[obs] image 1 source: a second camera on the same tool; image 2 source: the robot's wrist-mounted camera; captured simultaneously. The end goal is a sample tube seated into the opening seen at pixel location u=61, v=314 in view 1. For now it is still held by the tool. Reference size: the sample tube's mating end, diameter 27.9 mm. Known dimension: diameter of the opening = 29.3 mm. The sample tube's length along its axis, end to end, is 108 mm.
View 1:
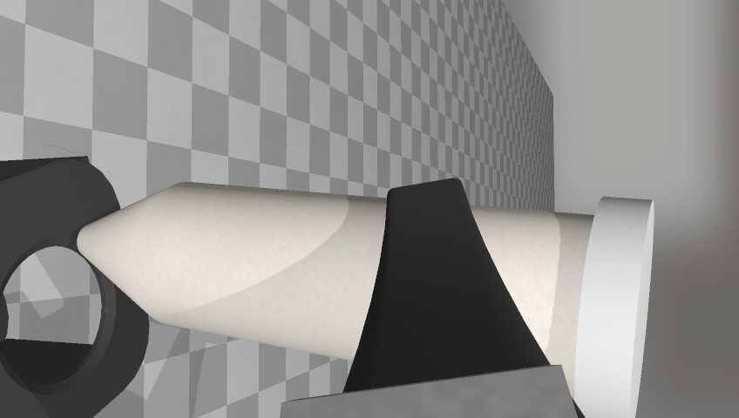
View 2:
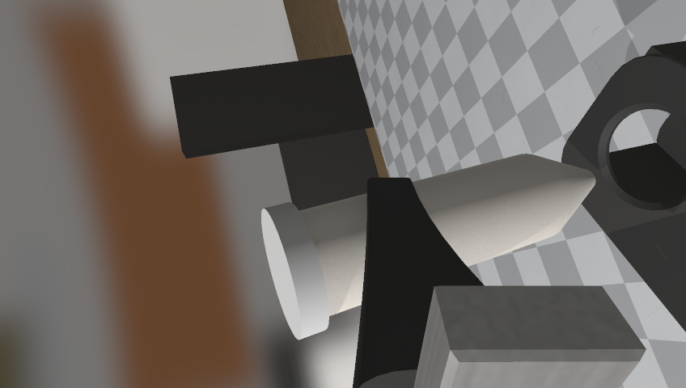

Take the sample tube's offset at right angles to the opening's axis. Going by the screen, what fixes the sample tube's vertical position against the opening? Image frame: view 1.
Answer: Bring it lower
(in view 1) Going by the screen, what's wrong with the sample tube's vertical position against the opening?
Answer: It's high
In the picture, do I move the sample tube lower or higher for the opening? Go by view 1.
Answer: Move it lower in the picture.
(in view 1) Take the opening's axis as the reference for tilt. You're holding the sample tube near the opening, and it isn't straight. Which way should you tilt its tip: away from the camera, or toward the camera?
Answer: toward
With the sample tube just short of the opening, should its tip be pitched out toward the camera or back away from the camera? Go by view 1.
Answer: Out toward the camera
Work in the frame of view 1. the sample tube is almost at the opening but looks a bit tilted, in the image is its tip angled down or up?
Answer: its tip is angled up.
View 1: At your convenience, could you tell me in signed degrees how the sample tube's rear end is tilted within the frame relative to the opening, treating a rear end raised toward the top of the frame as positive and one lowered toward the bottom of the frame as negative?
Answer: -6°
